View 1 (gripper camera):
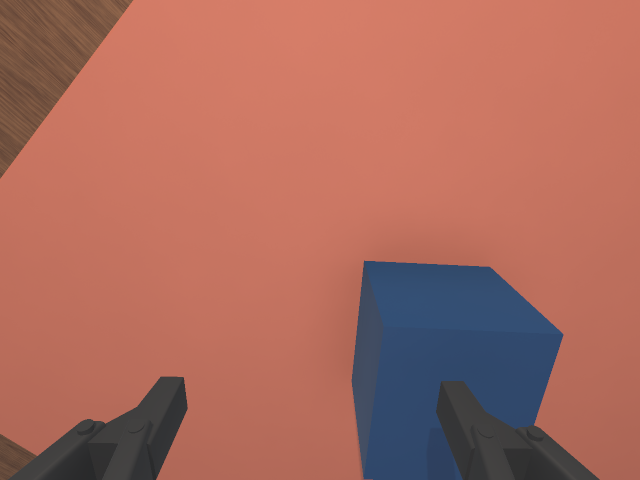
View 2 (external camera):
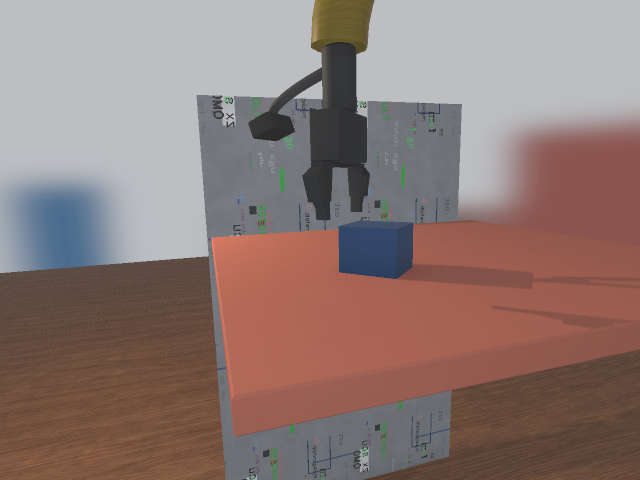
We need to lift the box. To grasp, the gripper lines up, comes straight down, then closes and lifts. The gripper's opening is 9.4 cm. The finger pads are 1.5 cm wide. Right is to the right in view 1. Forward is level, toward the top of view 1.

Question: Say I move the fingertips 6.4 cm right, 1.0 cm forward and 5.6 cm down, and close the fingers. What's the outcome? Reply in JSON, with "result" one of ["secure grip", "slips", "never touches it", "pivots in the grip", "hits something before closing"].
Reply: {"result": "secure grip"}
